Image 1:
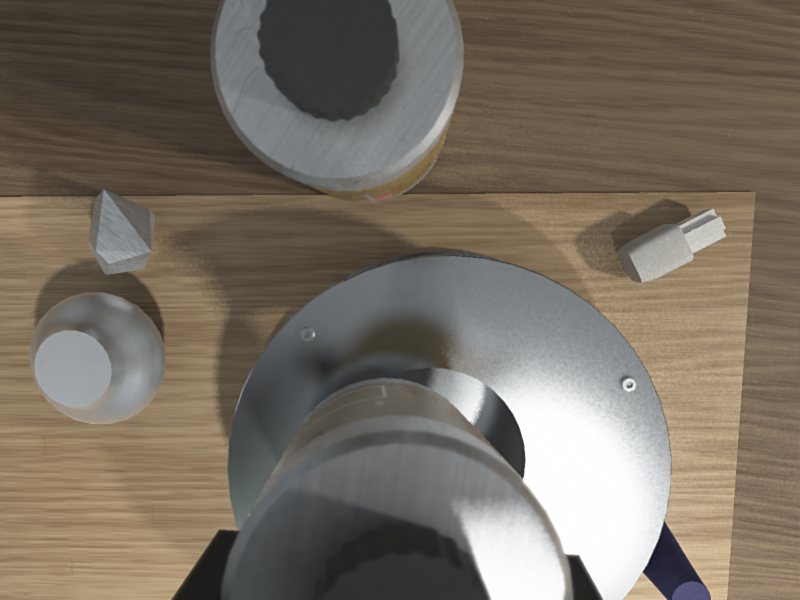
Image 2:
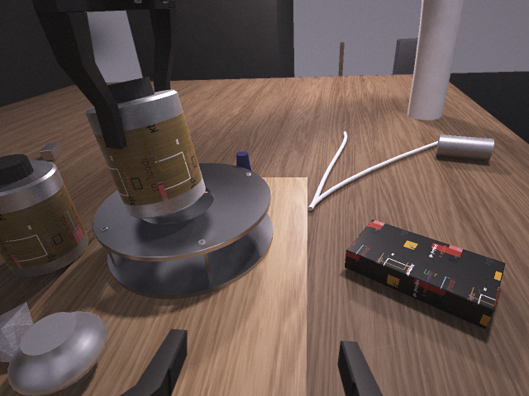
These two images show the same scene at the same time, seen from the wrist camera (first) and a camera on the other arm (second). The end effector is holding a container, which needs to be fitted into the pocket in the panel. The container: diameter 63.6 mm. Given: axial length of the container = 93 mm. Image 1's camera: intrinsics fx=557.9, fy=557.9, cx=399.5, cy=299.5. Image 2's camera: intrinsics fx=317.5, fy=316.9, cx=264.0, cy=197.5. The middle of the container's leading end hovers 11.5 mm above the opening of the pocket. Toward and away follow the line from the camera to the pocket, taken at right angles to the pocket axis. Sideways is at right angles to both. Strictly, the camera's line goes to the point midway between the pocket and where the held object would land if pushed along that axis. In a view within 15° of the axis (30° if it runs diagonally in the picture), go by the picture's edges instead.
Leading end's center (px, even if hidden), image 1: [385, 476]
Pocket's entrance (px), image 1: [430, 460]
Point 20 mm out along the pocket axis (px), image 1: [432, 487]
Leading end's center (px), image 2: [167, 200]
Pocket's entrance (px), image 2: [176, 202]
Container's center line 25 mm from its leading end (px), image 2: [157, 171]
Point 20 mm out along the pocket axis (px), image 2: [171, 182]
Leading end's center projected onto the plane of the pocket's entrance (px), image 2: [171, 211]
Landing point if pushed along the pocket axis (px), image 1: [387, 462]

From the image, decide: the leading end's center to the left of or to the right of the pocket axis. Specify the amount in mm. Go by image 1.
15 mm left

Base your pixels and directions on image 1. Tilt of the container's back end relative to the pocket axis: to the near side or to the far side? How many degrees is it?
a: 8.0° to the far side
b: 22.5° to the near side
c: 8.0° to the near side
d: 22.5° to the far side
c

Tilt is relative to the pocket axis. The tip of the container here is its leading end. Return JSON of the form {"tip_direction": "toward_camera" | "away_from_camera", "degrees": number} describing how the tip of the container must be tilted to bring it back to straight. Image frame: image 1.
{"tip_direction": "toward_camera", "degrees": 8.0}

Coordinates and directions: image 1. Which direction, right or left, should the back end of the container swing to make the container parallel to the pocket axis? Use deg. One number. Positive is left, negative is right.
4.8

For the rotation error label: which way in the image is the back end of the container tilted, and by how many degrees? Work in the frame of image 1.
Right, 4.8°

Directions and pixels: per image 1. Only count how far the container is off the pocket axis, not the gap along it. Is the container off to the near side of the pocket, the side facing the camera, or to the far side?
far

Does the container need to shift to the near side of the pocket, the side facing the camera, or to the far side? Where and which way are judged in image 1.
near
